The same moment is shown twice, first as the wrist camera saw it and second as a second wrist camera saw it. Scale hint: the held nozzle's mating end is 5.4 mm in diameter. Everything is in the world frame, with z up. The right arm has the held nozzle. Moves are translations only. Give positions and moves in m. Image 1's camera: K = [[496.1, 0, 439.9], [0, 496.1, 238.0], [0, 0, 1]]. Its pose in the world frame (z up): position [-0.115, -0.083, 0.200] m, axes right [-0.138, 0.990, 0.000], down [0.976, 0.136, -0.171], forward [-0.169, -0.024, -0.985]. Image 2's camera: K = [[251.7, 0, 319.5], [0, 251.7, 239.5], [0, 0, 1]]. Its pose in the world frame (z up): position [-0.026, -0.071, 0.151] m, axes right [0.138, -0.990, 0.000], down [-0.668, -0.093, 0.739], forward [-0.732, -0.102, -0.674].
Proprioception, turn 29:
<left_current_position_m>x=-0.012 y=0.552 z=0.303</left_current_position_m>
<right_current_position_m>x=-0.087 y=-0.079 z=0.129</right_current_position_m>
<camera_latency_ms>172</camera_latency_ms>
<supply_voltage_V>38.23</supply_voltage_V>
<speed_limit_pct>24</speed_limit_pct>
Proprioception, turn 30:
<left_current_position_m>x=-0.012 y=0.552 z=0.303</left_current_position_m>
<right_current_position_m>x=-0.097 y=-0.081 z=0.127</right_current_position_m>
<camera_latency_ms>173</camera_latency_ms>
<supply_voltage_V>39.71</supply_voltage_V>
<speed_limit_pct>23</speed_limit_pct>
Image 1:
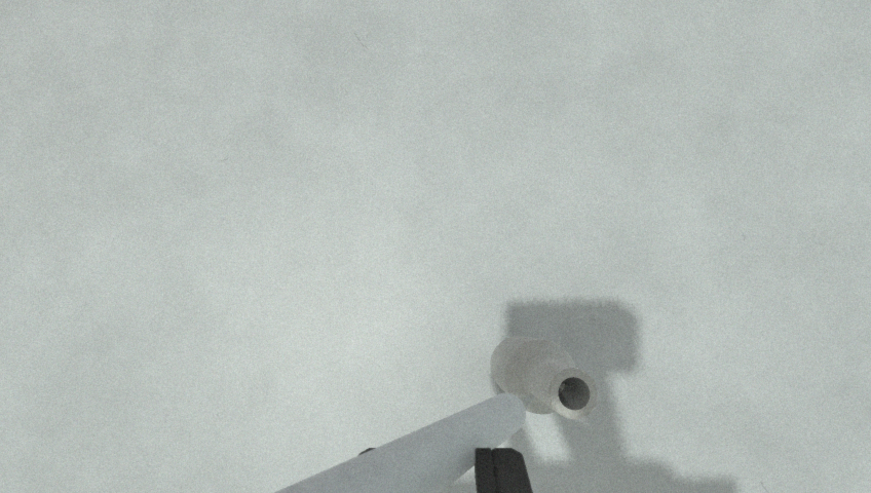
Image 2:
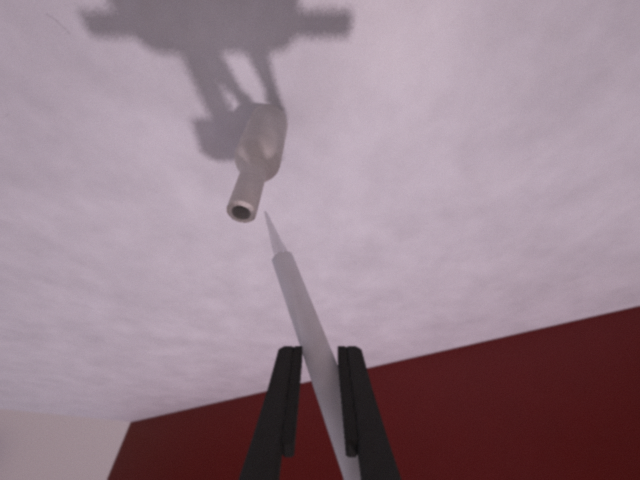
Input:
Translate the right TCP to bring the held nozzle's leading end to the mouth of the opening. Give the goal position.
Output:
x=-0.099 y=-0.071 z=0.127

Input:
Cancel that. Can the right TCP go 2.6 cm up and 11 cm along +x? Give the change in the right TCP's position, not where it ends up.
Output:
x=0.110 y=0.000 z=0.026
